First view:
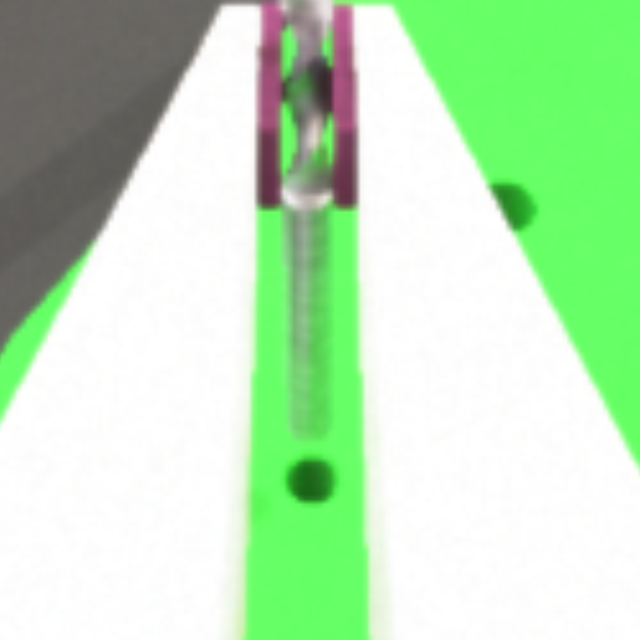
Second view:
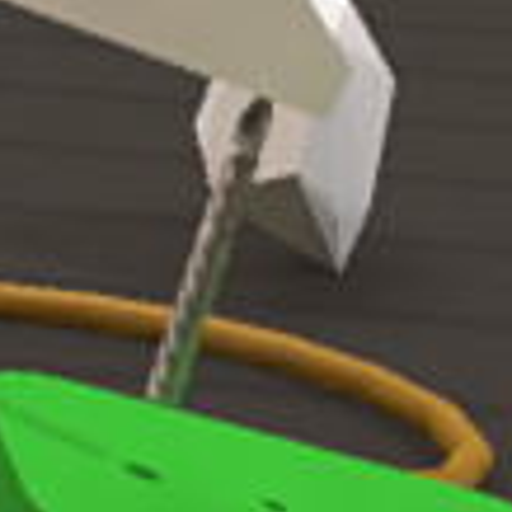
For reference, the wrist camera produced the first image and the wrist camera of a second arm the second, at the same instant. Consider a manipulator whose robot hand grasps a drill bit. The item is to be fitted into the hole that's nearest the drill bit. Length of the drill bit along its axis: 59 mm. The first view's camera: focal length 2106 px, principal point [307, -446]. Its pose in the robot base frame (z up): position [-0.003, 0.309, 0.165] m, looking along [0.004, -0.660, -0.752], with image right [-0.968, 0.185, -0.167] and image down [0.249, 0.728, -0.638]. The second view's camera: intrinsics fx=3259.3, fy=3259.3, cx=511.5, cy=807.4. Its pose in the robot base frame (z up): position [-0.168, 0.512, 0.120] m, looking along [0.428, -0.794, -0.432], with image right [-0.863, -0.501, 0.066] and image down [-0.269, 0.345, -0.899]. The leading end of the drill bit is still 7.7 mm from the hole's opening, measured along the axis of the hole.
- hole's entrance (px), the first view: [311, 478]
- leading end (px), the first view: [309, 425]
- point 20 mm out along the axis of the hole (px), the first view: [311, 313]
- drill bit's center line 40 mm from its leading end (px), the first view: [305, 41]
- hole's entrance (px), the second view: [142, 471]
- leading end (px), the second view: [161, 401]
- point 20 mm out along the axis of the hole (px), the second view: [204, 287]
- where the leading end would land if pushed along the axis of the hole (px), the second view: [137, 470]
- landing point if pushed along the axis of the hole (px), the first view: [309, 485]

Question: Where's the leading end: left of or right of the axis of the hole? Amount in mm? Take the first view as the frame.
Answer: left, 0.2 mm

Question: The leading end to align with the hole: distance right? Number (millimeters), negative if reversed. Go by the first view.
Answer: +0.2

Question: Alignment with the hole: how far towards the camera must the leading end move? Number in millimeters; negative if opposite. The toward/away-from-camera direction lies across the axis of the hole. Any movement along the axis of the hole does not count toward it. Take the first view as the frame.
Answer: -0.6

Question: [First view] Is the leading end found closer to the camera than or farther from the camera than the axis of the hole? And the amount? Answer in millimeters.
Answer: closer, 0.6 mm
